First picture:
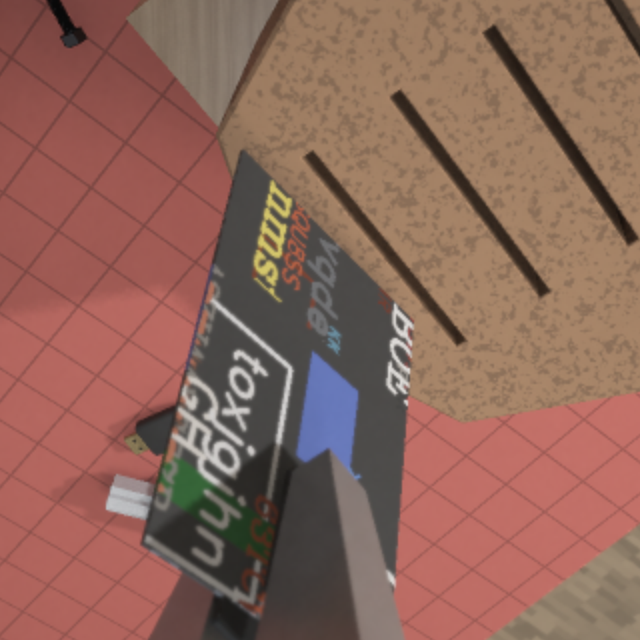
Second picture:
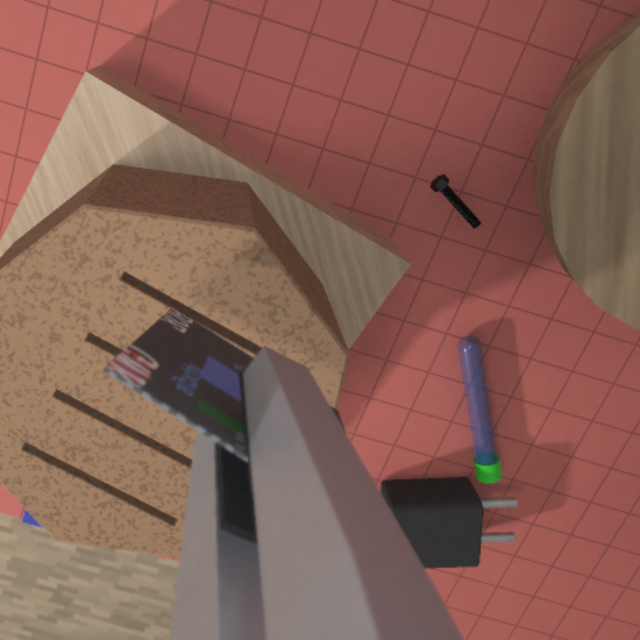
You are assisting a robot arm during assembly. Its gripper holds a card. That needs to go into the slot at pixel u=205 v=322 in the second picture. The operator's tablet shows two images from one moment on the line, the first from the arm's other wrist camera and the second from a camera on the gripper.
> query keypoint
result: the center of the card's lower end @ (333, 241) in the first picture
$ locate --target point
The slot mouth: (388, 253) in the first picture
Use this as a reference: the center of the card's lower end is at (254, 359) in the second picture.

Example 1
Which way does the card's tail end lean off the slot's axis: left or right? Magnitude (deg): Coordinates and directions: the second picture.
left, 4°
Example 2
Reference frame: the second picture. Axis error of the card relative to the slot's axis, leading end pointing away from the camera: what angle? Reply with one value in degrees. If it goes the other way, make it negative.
14
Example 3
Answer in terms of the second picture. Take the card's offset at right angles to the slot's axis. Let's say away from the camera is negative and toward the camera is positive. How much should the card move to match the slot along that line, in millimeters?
+6 mm
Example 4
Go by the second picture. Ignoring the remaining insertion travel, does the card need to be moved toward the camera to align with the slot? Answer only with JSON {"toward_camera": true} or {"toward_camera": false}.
{"toward_camera": true}
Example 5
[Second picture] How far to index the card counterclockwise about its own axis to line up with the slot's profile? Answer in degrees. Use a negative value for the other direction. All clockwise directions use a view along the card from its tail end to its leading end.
0
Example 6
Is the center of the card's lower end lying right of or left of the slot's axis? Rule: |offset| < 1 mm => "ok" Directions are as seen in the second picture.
right
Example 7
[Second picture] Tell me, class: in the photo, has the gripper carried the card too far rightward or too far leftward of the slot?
It has carried it too far rightward.
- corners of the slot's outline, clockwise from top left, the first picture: (301, 158), (312, 150), (466, 340), (456, 346)
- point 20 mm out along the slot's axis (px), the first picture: (384, 300)
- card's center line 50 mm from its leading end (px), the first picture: (303, 438)
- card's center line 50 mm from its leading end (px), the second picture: (248, 403)
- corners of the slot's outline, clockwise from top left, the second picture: (124, 271), (289, 362), (283, 370), (119, 279)
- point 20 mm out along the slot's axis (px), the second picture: (204, 349)
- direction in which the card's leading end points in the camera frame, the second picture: [0.12, -0.12, 0.99]
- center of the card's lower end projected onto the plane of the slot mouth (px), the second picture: (252, 339)
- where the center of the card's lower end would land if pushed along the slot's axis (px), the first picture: (338, 209)
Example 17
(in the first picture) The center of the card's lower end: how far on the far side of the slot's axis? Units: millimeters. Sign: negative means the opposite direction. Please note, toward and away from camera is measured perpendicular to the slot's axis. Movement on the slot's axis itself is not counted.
-9
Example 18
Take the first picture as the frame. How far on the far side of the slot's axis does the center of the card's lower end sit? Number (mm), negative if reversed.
-9
